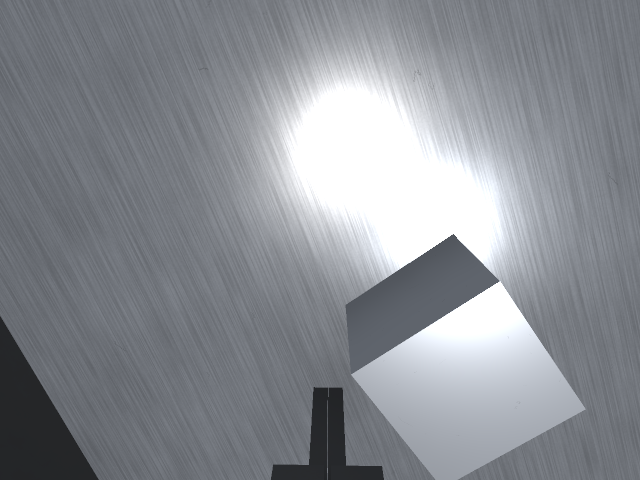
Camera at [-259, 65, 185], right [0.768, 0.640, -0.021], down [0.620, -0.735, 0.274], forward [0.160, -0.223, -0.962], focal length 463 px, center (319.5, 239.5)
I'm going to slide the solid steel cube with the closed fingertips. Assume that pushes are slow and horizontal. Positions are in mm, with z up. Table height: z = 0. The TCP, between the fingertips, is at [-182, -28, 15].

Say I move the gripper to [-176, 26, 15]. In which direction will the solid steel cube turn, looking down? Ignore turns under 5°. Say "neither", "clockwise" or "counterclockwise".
clockwise

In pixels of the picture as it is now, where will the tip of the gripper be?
[425, 323]

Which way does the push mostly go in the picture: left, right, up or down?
right
